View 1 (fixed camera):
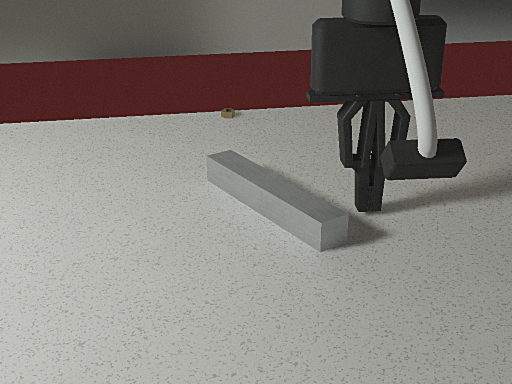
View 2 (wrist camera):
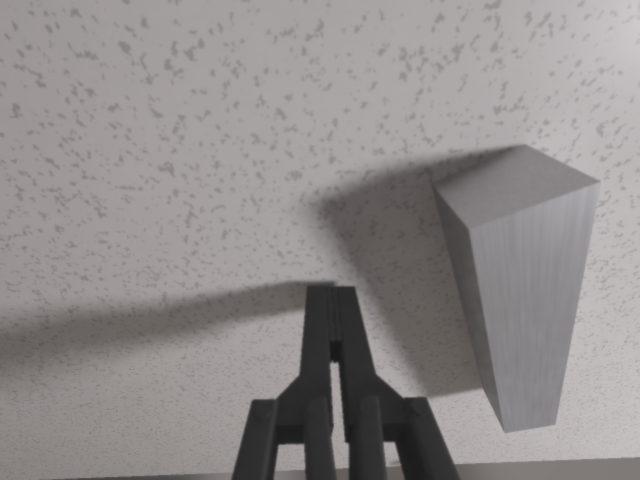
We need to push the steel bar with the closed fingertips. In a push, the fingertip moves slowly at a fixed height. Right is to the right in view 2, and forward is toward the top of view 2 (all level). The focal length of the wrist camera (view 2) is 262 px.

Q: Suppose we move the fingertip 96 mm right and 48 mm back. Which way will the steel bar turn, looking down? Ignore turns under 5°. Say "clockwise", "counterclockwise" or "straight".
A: counterclockwise
